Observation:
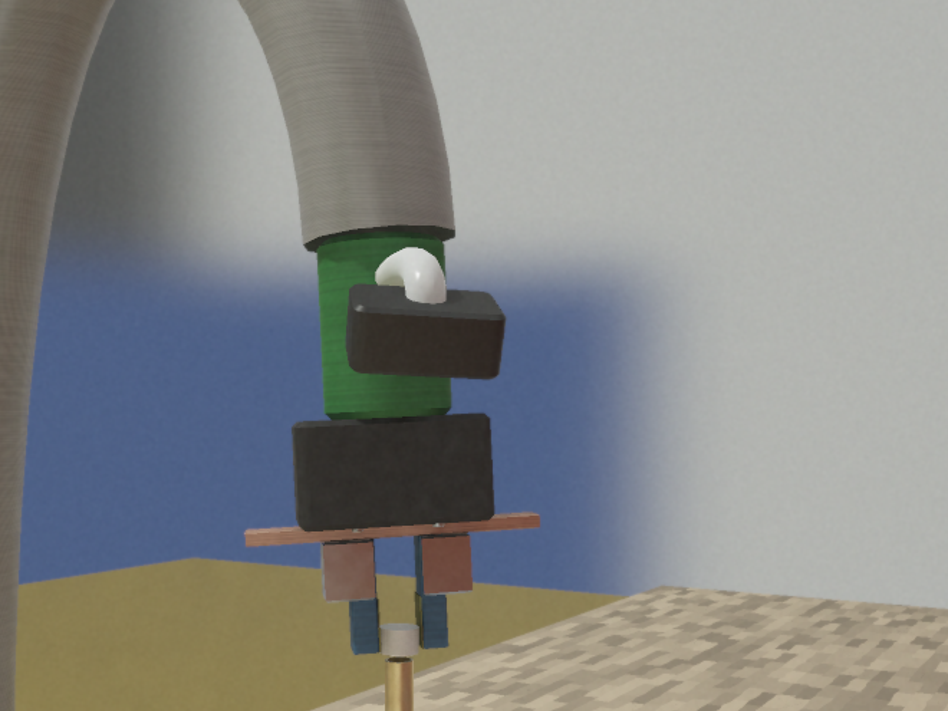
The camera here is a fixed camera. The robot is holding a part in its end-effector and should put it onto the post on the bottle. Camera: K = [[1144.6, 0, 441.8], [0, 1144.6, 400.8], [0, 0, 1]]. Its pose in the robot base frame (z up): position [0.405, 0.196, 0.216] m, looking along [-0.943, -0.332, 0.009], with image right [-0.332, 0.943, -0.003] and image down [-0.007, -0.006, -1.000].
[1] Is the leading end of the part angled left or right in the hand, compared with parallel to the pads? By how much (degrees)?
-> Left, 4°
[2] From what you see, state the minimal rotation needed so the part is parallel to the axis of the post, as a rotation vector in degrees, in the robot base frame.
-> [1, 1, 0]
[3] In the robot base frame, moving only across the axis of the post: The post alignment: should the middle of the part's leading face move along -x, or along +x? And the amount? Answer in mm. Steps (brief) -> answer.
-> Move right ≈ 0.1 mm, along [-0.37, 0.93, 0.00]
Move farther from the camera ≈ -2.3 mm, along [-0.93, -0.37, 0.00]
x: 0.1 × -0.37 + -2.3 × -0.93 = 2.1 mm
Answer: +x, 2.1 mm
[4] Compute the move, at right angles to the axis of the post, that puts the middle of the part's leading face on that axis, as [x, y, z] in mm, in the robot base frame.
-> [2.1, 1.0, 0.0]
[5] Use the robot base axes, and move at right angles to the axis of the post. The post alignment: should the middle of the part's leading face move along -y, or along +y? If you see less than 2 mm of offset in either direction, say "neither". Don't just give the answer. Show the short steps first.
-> Move right ≈ 0.1 mm, along [-0.37, 0.93, 0.00]
Move farther from the camera ≈ -2.3 mm, along [-0.93, -0.37, 0.00]
y: 0.1 × 0.93 + -2.3 × -0.37 = 0.9 mm
Answer: neither
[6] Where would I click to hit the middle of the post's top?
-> [399, 659]
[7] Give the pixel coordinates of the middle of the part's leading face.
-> [398, 652]
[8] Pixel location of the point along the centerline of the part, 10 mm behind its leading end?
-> [399, 629]
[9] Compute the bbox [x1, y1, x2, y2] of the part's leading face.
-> [378, 648, 418, 656]
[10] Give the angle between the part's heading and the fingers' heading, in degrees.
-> 4°
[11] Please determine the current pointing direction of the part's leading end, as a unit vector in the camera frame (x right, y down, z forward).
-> [-0.02, 1.00, -0.01]
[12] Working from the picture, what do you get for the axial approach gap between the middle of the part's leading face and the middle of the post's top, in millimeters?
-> 2.6 mm
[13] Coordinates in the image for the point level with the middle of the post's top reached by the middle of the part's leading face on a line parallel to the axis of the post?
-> [398, 658]
